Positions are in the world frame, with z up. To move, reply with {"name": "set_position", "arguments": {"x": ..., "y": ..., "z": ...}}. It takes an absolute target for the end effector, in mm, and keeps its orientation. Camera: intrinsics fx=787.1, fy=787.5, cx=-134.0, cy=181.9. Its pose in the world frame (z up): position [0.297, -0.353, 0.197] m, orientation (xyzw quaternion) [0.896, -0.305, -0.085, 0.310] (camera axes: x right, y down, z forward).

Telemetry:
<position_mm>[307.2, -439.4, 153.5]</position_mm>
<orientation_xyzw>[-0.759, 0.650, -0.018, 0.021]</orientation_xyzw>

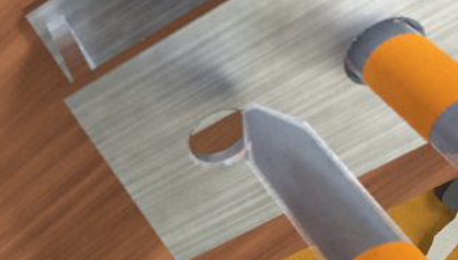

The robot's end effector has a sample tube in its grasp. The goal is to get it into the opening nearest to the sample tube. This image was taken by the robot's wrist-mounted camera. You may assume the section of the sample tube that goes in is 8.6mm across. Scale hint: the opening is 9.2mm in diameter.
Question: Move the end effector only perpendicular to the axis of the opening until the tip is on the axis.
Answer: {"name": "set_position", "arguments": {"x": 302.6, "y": -444.3, "z": 153.5}}

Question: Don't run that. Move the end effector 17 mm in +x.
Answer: {"name": "set_position", "arguments": {"x": 324.2, "y": -439.4, "z": 153.5}}
